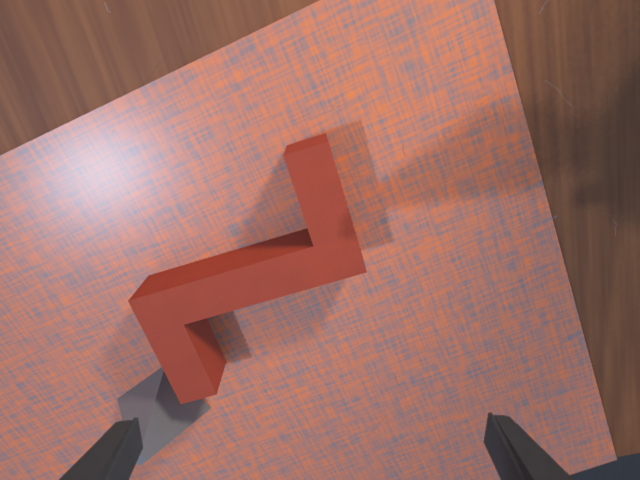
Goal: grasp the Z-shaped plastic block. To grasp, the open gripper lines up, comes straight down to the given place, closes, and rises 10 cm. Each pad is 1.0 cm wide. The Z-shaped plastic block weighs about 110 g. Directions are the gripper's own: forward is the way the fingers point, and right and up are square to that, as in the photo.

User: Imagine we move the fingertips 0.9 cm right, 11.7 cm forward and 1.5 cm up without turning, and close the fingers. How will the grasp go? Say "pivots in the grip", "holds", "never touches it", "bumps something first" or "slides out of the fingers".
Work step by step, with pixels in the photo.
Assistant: Open fingertips: [238, 230] and [421, 229]
Their height above the table: 1.9 cm
Way in: clear.
The fingers overlap it by 1.1 cm from their tips.
Width at the pads: 2.5 cm
Once gripped, the pads press on it about 15° from head-on.
Weight: about 110 g
Center of mass: [250, 274], 4.9 cm horizontally from the middle of where it's gripped
The pads can hold that.
Answer: holds

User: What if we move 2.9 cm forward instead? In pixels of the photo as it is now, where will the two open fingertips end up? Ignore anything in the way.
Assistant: [173, 364] and [453, 361]

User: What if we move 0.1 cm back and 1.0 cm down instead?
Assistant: [144, 462] and [481, 457]

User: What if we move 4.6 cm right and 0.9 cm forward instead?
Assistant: [319, 405] and [636, 401]

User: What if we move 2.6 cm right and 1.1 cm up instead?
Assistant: [238, 396] and [590, 392]
